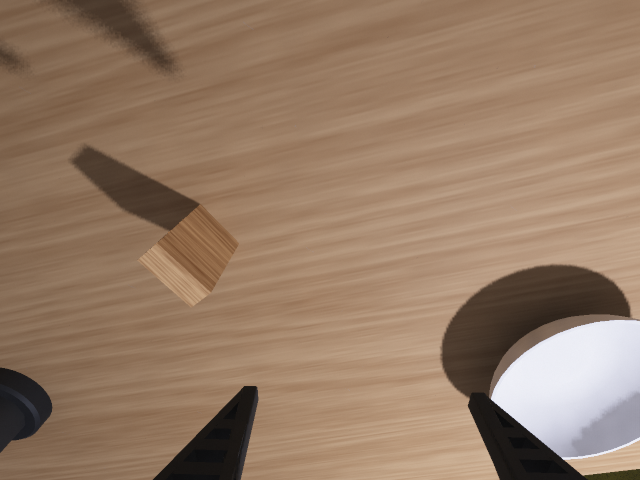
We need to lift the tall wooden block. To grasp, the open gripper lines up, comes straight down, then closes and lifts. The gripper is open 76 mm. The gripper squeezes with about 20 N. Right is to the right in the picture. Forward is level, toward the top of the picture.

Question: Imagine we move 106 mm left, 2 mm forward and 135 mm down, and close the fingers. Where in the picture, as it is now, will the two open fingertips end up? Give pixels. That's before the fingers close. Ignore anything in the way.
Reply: [148, 236] and [251, 239]

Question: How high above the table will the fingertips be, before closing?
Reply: 35 mm

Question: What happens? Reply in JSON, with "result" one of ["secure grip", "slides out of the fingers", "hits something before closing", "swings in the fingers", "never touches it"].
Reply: {"result": "secure grip"}

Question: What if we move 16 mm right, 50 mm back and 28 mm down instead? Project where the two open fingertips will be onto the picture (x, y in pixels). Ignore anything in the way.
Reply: [309, 418] and [461, 423]

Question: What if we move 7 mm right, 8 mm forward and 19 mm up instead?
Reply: [266, 428] and [521, 435]

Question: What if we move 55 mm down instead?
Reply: [279, 304] and [428, 308]

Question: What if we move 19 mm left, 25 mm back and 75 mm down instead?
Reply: [252, 319] and [380, 322]
